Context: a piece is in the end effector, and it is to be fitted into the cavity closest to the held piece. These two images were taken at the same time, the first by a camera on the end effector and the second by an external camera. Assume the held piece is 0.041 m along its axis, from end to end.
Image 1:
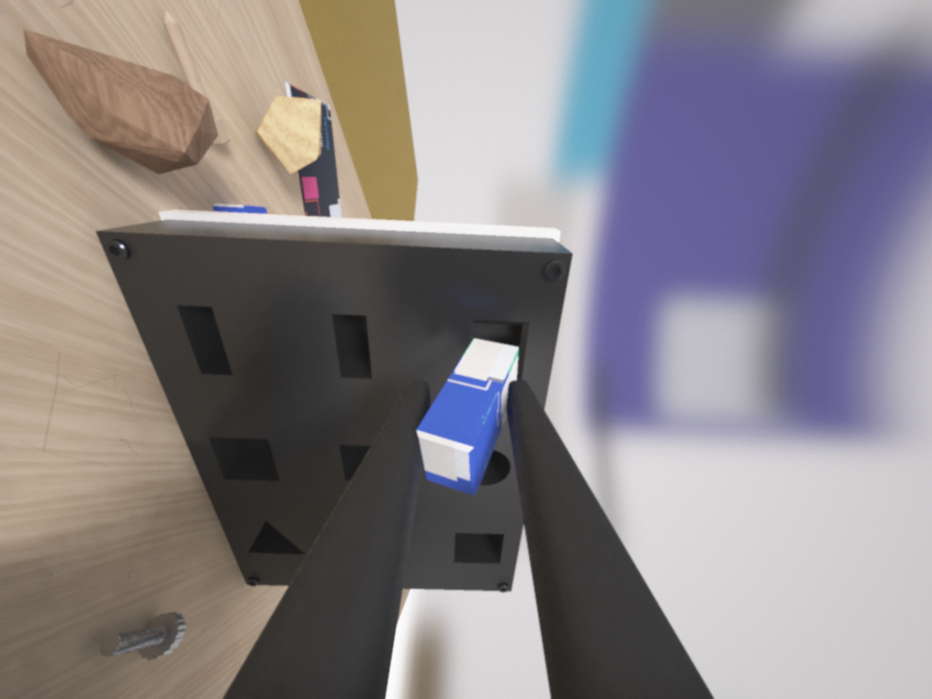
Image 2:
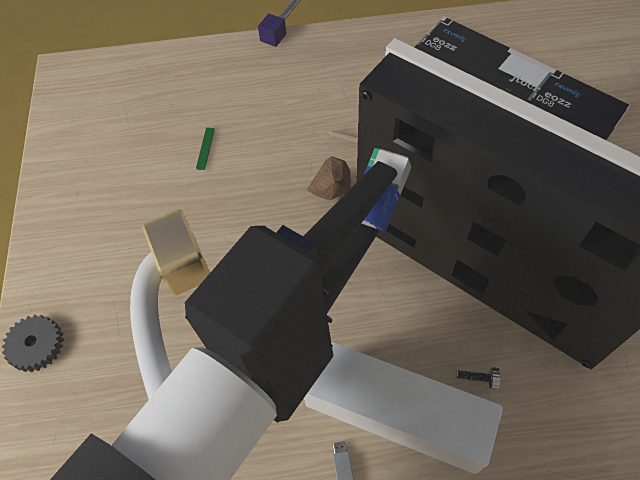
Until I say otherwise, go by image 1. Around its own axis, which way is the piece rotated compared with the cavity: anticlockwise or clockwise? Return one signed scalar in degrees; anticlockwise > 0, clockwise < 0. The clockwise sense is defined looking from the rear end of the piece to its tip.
3

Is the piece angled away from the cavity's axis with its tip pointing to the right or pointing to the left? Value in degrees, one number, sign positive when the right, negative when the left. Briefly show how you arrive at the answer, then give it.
Tip at (496, 365)
30 mm back along its center line: (462, 432)
If it were straight, that would be at (504, 422)
The difference has a component of 43.8 px to the left
At about 3.74 px/mm, that's 43.8 / 3.74 = 11.7 mm
Its rear end leans asin(11.7 / 30) = 23° that way, so its tip points to the right
Answer: 23

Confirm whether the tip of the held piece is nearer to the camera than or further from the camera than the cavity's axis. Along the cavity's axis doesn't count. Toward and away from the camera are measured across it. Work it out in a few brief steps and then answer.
Image 1: tip at (496, 365), cavity at (496, 353)
Image 2: tip at (393, 156), cavity at (413, 140)
Let g be the gap along the axis, d the offset away from image 1's camera, and s the offset to the right in image 1
s ≈ -0.9 mm
In image 1 it looks 3.7 mm out along the axis: 0.47 g + 0.88 d + 0.01 s = 3.7
In image 2 it looks 13.7 mm out along the axis: 0.83 g - 0.3 d - 0.48 s = 13.7
Solving: g = 14.7 mm, d = -3.6 mm
Answer: Nearer

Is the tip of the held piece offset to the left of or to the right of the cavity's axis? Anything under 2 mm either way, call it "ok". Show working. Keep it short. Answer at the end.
Tip at (496, 365), cavity at (496, 353)
Gap along the axis ≈ 14.8 mm
Pushed straight in, it lands at (493, 345)
Its miss has a component of 2.3 px to the left
Scale that way ≈ 2.67 px/mm
Offset = 2.3 / 2.67 = 0.9 mm
Answer: ok

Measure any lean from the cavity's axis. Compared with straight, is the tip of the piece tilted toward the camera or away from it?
The tip is tilted 8° toward the camera.

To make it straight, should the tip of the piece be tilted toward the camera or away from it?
The tip should be tilted 8° away from the camera.
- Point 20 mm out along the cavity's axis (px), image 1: (501, 382)
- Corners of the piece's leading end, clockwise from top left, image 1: (477, 339), (516, 347), (513, 389), (478, 380)
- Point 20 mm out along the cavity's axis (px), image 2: (394, 163)
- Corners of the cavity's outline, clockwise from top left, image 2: (398, 121), (432, 139), (428, 158), (395, 140)
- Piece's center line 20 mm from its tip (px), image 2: (380, 188)
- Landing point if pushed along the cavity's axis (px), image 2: (408, 139)

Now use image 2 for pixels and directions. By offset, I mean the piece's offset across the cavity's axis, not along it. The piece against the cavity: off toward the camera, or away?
away
